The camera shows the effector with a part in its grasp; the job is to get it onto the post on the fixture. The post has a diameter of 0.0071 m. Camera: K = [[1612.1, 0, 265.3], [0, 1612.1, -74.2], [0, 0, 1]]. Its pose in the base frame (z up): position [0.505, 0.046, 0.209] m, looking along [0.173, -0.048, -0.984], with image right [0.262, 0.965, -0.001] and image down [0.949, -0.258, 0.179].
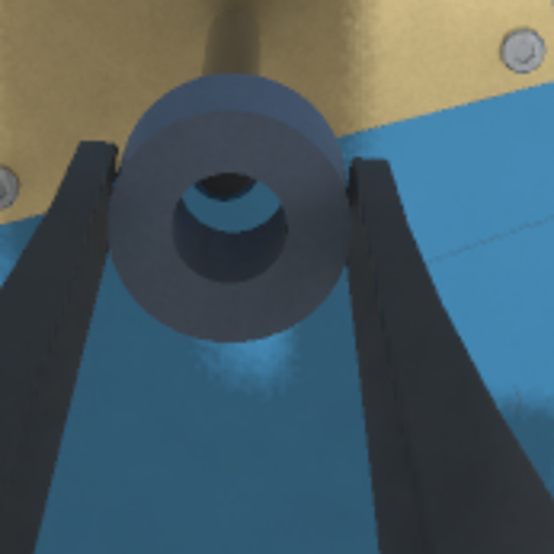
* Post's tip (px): (223, 169)
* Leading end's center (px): (232, 181)
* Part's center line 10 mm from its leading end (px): (230, 218)
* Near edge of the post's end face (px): (225, 143)
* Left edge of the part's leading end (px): (120, 173)
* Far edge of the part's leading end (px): (224, 287)
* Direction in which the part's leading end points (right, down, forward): [0.00, -0.19, 0.98]

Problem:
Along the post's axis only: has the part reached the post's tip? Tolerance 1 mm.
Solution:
Yes
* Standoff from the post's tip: 0.000 m
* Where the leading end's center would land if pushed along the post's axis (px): (232, 180)

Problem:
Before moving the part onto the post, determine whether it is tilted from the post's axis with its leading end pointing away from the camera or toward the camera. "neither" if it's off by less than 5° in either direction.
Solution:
neither

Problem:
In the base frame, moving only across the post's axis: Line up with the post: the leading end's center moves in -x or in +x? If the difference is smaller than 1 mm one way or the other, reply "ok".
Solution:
-x

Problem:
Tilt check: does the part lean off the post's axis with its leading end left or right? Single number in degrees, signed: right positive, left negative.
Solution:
0

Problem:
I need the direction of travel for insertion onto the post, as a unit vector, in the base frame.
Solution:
[0.00, 0.00, -1.00]

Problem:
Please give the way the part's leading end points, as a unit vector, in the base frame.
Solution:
[-0.01, 0.00, -1.00]

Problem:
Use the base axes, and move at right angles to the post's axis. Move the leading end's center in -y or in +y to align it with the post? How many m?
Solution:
-y, 0.001 m

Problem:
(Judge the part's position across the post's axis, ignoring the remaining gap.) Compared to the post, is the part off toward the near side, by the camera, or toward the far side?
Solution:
Toward the far side, 1 mm.

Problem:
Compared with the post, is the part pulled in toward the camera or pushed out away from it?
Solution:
Pushed out
